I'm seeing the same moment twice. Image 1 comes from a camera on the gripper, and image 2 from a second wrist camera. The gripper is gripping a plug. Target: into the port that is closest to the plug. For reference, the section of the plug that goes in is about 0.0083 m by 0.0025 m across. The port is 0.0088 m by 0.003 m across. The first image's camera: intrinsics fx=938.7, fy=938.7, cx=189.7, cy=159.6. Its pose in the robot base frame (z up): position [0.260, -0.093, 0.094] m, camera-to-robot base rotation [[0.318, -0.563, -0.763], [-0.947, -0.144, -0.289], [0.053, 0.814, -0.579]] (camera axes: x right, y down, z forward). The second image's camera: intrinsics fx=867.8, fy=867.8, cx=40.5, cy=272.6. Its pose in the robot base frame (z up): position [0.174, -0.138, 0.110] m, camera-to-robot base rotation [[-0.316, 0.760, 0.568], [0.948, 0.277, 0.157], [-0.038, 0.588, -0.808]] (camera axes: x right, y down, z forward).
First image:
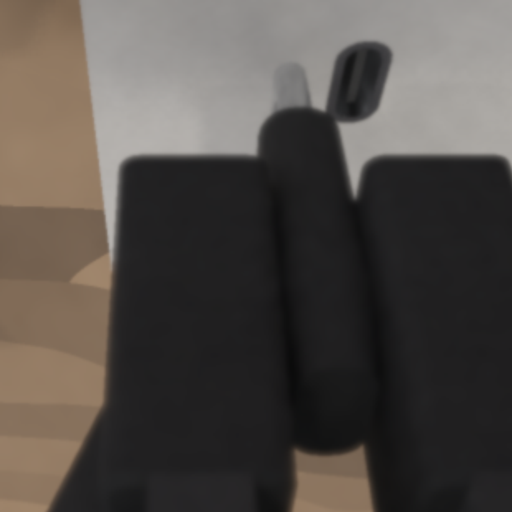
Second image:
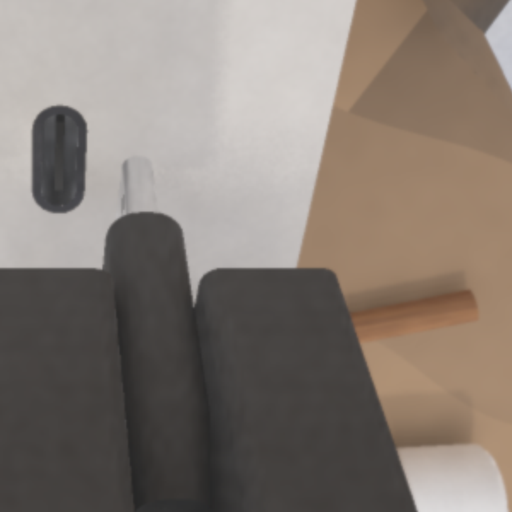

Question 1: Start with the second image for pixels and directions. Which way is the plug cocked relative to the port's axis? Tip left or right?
Left
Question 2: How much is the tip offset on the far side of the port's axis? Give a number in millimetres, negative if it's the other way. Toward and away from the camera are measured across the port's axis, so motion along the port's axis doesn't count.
+1.5
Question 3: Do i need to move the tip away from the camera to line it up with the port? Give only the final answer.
No
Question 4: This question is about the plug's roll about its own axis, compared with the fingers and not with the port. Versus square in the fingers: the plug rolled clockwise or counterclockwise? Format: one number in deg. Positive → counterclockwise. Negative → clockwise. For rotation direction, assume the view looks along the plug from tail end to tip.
0.0
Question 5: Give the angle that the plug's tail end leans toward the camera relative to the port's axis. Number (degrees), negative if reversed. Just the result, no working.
-15.1
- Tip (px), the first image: (286, 104)
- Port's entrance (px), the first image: (357, 84)
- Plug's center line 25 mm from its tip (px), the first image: (323, 354)
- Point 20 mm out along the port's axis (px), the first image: (402, 302)
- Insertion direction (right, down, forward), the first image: [-0.05, -0.81, 0.58]
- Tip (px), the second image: (133, 190)
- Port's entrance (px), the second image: (59, 161)
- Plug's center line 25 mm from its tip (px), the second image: (162, 465)
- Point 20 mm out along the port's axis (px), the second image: (52, 306)
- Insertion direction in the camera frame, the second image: [0.04, -0.59, 0.81]
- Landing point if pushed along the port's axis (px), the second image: (132, 174)
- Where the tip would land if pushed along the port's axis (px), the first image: (283, 78)
